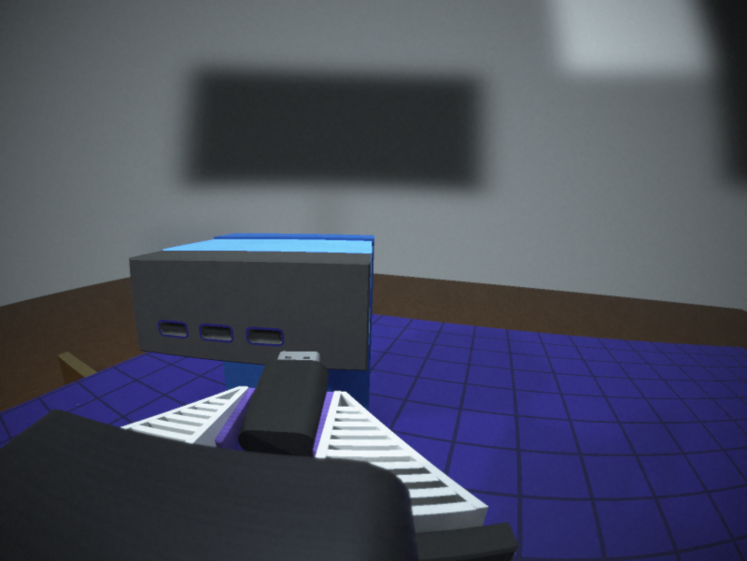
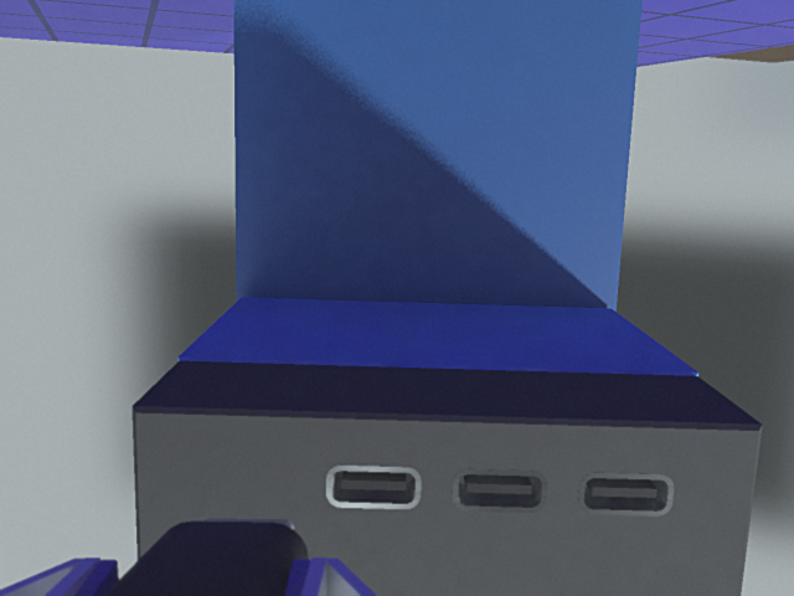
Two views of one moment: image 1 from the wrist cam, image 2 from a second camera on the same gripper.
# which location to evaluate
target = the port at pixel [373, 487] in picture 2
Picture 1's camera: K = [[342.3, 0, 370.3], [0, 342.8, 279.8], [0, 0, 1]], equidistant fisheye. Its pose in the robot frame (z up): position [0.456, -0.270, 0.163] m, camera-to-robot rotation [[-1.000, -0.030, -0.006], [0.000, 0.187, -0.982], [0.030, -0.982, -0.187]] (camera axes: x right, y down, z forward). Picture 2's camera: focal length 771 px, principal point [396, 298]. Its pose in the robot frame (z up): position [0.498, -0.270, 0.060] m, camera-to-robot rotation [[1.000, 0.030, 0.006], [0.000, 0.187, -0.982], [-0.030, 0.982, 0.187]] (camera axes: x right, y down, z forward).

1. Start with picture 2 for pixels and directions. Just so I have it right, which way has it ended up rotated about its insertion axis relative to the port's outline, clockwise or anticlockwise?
Anticlockwise
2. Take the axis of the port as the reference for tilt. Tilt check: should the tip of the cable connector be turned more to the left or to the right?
left
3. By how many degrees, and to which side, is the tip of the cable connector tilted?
3.9° to the right
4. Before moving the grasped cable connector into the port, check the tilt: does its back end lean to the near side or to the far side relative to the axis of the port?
near side
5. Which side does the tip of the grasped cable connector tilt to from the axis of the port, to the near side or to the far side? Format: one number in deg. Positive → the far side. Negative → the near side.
8.2
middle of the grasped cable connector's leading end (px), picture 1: [300, 357]
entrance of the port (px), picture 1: [264, 336]
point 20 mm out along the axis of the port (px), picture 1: [247, 356]
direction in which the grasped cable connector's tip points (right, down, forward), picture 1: [-0.03, -0.34, 0.94]
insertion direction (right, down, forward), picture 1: [0.00, -0.19, 0.98]
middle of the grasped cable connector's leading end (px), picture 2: [247, 536]
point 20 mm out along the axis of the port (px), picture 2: [369, 547]
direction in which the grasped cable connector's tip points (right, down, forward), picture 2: [0.03, -0.03, 1.00]
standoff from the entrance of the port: 17.9 mm
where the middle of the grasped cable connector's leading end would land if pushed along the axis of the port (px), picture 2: [267, 484]
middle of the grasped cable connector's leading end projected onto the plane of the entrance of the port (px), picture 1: [309, 339]
